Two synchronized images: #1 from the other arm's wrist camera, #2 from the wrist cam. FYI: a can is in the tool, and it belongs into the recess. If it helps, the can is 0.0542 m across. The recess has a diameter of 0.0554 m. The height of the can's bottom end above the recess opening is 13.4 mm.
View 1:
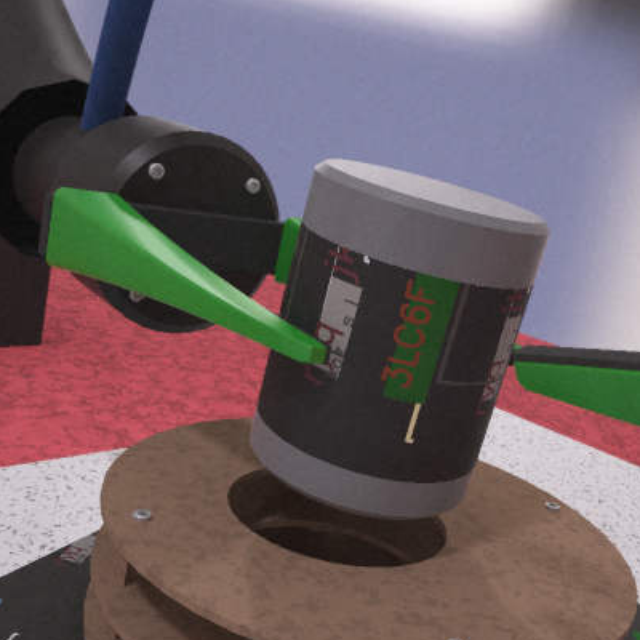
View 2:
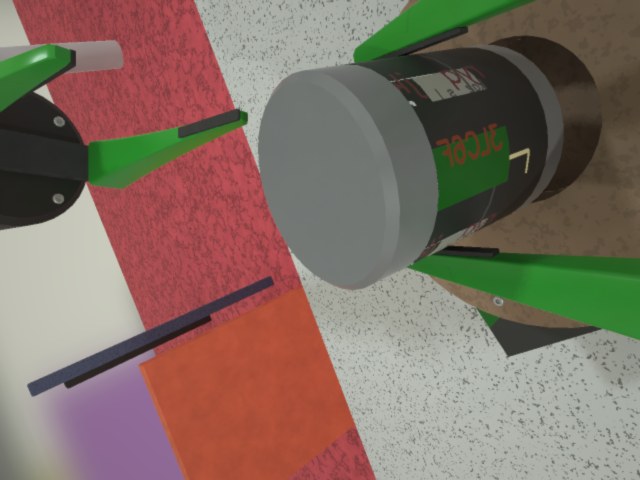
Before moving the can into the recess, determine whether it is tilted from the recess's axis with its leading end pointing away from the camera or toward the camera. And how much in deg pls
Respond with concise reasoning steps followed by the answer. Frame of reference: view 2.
Leading end at (481, 134)
50 mm back along its center line: (369, 171)
If it were straight, that would be at (379, 168)
The difference has a component of 11.1 px away from the camera
At about 2.77 px/mm, that's 11.1 / 2.77 = 4.0 mm
Its rear end leans asin(4.0 / 50) = 5° that way, so its leading end points toward the camera
Answer: toward, 5 deg
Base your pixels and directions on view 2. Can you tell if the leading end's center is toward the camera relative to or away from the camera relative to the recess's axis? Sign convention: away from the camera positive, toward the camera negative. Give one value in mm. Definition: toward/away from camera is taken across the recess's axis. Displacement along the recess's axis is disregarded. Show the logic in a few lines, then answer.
View 2: leading end at (481, 134), recess at (509, 125)
View 1: leading end at (356, 465), recess at (338, 511)
Let g be the gap along the axis, d the offset away from view 2's camera, and s the offset downward in view 2
s ≈ 0.0 mm
In view 2 it looks 8.8 mm out along the axis: 0.46 g + 0.89 d = 8.8
In view 1 it looks 11.5 mm out along the axis: 0.92 g - 0.27 d + 0.3 s = 11.5
Solving: g = 13.4 mm, d = 3.0 mm
Answer: 3.0
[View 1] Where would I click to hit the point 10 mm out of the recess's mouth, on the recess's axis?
(346, 473)
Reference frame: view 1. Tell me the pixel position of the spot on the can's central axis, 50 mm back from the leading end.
(411, 270)
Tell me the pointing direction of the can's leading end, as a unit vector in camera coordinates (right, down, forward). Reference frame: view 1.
[-0.25, 0.93, 0.27]
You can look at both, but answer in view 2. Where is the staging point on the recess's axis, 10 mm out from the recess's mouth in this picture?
(494, 130)
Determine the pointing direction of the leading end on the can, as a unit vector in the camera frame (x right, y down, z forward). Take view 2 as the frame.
[0.79, -0.32, 0.52]
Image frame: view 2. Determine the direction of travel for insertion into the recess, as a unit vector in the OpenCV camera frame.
[0.74, -0.31, 0.59]
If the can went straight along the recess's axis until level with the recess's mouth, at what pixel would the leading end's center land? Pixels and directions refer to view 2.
(502, 128)
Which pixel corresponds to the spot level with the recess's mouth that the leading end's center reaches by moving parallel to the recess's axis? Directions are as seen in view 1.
(346, 516)
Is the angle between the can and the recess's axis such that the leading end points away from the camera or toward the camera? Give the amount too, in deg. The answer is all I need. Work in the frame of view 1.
away, 3 deg
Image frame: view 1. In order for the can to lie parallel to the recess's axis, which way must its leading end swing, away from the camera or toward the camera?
toward
